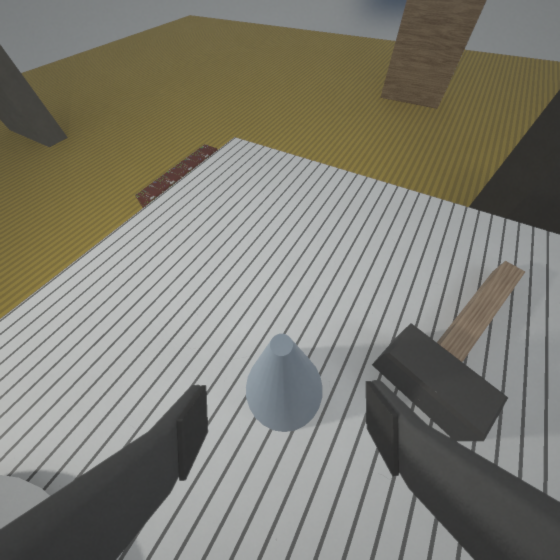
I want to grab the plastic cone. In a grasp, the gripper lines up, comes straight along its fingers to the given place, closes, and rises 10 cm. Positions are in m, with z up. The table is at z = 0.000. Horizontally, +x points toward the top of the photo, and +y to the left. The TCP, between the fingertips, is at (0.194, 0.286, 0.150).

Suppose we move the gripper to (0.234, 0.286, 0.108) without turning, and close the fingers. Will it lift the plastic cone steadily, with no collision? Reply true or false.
true

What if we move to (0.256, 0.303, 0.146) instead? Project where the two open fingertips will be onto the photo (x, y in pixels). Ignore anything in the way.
(196, 284) and (310, 281)

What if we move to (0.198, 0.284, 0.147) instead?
(215, 399) and (367, 395)
